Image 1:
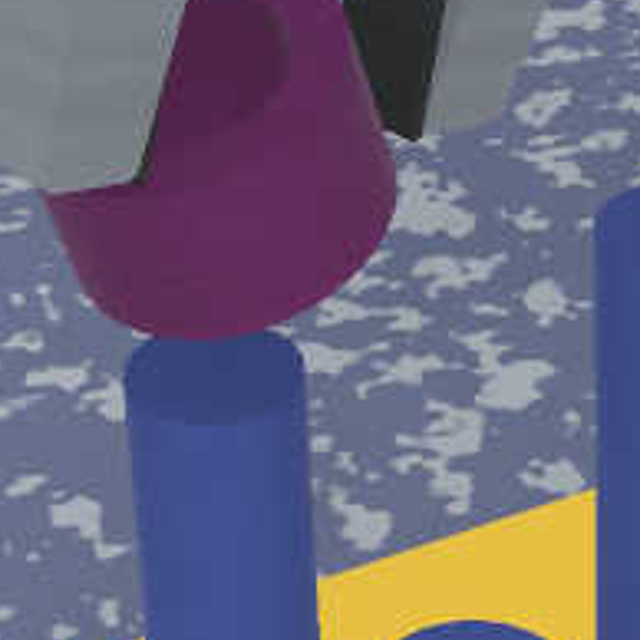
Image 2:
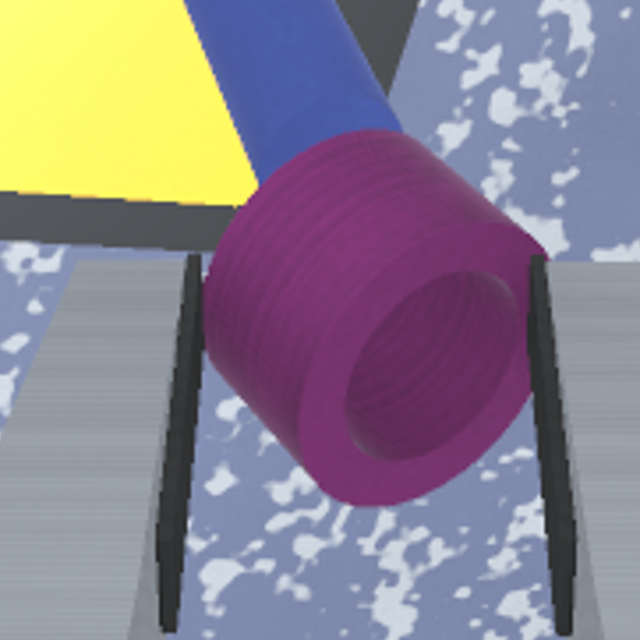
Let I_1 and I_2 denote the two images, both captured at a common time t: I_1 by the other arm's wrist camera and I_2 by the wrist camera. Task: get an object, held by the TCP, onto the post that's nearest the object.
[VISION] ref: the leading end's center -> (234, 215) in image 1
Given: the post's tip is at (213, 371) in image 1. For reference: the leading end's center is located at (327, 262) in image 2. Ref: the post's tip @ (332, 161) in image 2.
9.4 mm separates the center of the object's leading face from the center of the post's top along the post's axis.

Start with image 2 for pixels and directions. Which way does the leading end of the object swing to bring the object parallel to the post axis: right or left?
Right
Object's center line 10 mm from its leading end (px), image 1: (188, 97)
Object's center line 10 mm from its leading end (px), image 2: (413, 346)
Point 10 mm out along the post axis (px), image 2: (374, 249)
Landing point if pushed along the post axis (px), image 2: (291, 179)
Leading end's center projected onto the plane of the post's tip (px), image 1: (242, 344)
